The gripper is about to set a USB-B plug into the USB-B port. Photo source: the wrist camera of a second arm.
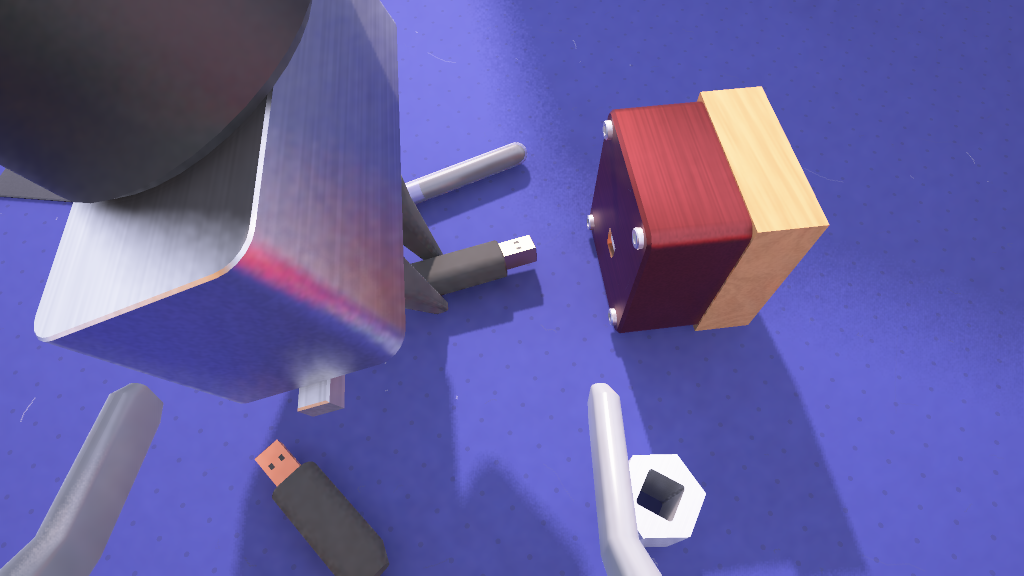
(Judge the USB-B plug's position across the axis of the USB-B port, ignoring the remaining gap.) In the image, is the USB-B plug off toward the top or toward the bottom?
Top

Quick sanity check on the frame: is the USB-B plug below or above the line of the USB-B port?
Above

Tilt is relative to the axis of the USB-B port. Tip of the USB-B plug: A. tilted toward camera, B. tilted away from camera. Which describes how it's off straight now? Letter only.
B

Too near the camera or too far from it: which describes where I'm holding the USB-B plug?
Too far from it.

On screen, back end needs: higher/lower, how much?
Higher, 10°

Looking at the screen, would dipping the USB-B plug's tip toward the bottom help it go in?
Yes

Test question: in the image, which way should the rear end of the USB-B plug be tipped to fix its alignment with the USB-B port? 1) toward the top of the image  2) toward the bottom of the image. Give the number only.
1
